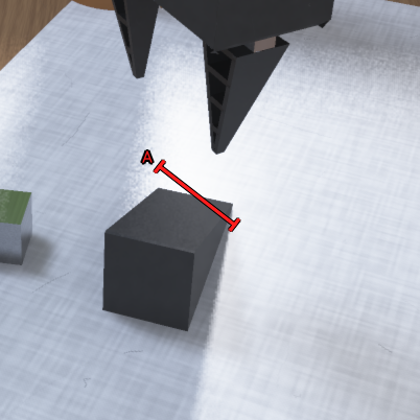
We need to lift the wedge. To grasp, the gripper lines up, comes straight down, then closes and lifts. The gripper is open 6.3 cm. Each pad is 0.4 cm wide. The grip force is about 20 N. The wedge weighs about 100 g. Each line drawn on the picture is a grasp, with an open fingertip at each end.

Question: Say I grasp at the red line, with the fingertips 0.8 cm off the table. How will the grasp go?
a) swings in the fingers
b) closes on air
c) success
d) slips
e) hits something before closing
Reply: d
